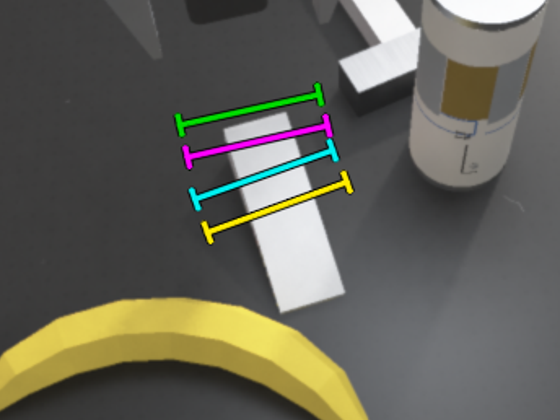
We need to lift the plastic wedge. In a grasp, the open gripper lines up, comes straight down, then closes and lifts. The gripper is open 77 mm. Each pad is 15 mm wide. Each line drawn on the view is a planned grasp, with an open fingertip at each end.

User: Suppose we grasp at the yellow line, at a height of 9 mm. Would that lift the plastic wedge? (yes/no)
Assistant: yes
